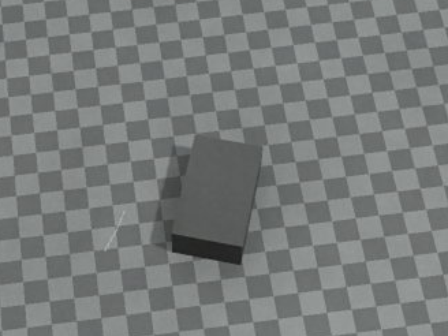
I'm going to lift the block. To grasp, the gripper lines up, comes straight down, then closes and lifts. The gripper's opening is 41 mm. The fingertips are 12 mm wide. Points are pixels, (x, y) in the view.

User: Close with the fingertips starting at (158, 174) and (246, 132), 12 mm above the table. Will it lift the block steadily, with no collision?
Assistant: No
